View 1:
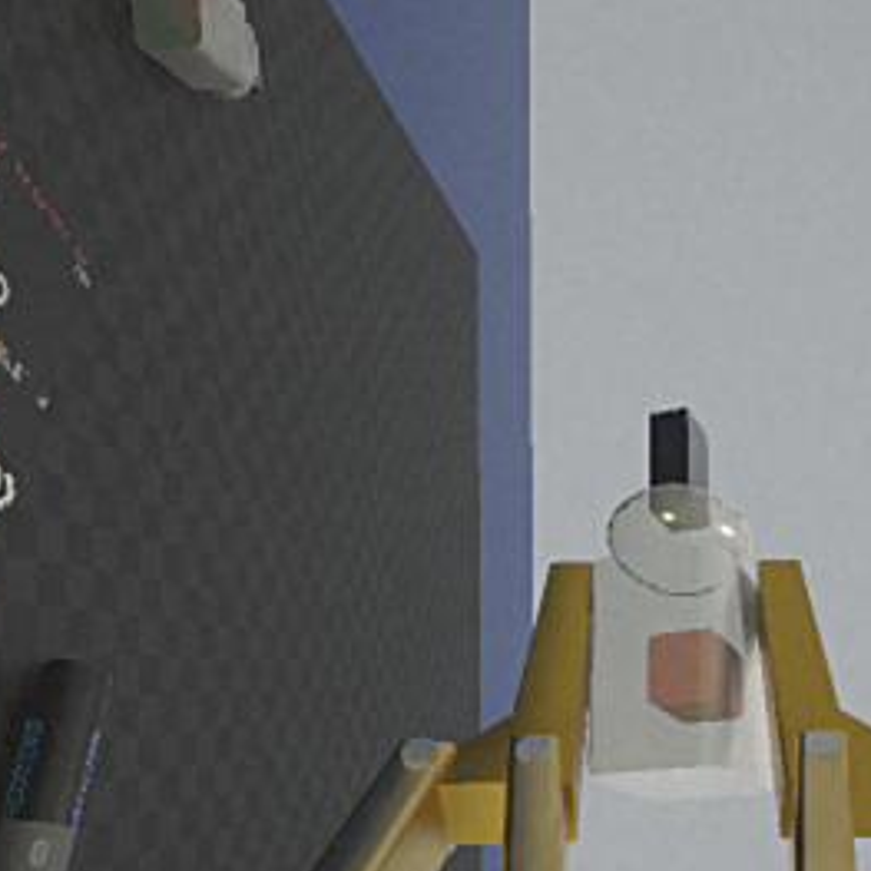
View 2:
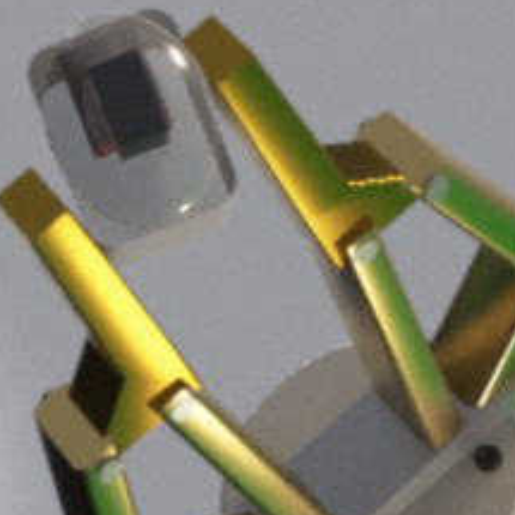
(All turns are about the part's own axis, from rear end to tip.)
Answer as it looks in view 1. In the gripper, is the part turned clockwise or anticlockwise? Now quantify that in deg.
anticlockwise, 19°

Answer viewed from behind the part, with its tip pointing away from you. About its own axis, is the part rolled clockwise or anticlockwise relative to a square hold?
anticlockwise
